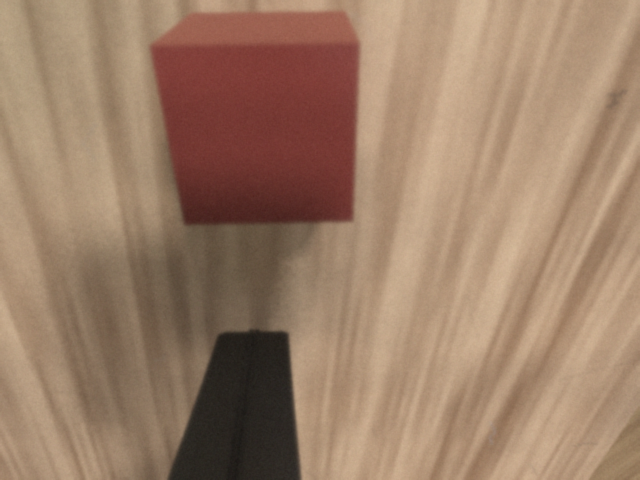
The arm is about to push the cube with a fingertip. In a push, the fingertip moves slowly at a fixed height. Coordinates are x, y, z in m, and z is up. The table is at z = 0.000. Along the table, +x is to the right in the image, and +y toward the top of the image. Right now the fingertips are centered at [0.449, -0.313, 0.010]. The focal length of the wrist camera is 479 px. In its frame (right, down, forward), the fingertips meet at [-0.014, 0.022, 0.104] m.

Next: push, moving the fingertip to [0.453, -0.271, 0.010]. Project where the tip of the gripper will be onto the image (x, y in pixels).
[265, 162]

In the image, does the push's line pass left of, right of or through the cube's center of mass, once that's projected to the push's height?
Through it

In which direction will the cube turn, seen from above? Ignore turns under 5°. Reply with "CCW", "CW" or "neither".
neither
